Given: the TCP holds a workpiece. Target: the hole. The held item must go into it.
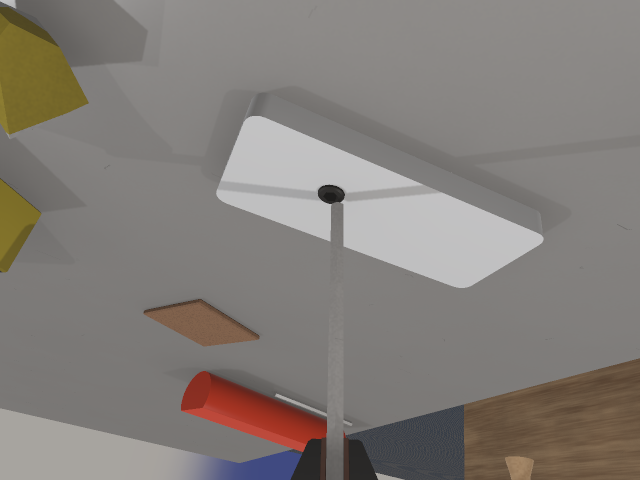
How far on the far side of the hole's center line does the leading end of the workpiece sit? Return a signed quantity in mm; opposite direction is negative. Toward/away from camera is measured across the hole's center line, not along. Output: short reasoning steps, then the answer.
Tip at (337, 205), hole at (330, 196)
Gap along the axis ≈ 1.3 mm
Pushed straight in, it lands at (338, 201)
Its miss has a component of 3.3 px farther from the camera
Scale that way ≈ 2.49 px/mm
Offset = 3.3 / 2.49 = 1.3 mm
Final answer: 1.3

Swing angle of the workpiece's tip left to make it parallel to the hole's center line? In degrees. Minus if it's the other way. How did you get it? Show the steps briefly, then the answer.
Tip at (337, 205)
50 mm back along its center line: (335, 412)
If it were straight, that would be at (302, 411)
The difference has a component of 32.5 px right
At about 5.28 px/mm, that's 32.5 / 5.28 = 6.2 mm
Its rear end leans asin(6.2 / 50) = 7° that way, so its tip points left
Final answer: -7

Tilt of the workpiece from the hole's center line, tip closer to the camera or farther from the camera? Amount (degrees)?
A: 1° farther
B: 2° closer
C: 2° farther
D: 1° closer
C
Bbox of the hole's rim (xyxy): [323, 192, 338, 201]
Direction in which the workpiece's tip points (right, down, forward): [0.02, -0.82, 0.57]
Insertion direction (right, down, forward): [0.15, -0.82, 0.55]
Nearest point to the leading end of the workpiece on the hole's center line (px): (330, 201)
